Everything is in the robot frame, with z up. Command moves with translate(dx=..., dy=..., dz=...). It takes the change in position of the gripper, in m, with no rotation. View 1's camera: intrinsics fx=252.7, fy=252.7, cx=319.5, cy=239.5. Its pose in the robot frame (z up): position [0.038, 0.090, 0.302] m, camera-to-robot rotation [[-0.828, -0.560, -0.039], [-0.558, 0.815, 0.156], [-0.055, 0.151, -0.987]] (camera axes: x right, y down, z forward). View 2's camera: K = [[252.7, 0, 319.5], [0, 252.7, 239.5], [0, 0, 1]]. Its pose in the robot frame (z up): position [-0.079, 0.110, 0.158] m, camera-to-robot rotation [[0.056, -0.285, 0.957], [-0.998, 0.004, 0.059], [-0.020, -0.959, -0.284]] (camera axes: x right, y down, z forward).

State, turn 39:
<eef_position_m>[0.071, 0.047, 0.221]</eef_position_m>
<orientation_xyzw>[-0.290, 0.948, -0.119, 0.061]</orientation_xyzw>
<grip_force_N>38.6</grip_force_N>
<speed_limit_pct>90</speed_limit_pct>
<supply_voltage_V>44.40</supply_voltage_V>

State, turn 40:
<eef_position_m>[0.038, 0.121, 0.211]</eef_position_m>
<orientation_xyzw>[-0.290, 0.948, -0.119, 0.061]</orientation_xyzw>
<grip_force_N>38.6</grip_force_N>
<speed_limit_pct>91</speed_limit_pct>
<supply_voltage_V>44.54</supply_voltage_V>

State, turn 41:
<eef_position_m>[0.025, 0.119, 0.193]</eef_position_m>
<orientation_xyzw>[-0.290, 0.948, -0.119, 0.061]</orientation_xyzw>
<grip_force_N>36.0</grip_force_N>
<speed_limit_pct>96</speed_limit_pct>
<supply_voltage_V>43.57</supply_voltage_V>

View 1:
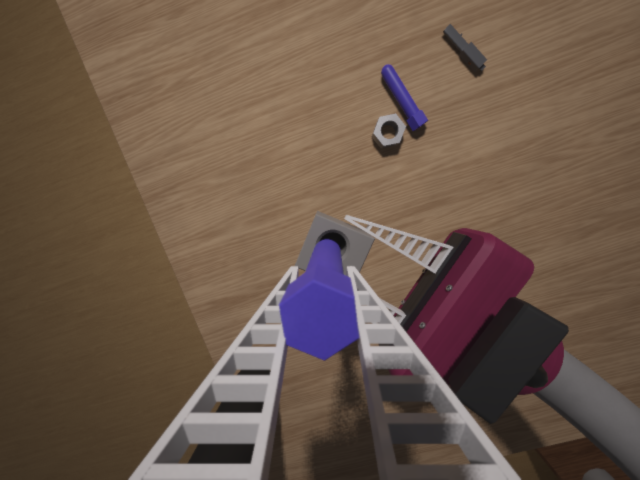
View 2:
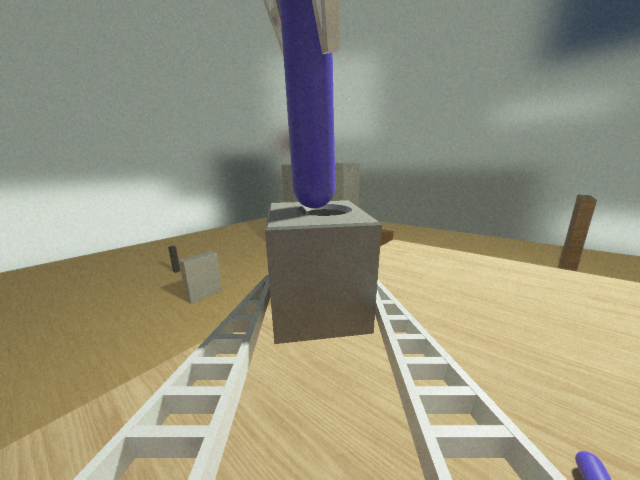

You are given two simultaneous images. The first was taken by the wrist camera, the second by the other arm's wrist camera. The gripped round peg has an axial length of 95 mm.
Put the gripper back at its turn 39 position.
translate(dx=0.046, dy=-0.072, dz=0.028)
